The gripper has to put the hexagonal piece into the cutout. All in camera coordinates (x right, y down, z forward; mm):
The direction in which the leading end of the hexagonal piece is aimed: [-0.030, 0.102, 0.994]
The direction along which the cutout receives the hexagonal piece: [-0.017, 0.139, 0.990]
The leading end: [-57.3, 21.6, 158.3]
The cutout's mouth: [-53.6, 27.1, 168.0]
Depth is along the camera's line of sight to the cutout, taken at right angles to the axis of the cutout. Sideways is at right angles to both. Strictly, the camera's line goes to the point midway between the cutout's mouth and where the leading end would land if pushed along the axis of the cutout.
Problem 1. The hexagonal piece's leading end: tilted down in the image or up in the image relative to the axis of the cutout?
up
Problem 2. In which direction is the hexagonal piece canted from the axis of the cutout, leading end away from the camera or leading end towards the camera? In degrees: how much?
1 degree away
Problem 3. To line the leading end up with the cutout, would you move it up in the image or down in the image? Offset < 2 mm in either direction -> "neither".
down
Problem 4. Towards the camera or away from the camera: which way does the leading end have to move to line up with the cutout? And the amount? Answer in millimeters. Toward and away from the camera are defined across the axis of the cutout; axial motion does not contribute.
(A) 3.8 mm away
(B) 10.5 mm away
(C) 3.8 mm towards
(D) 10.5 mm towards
C
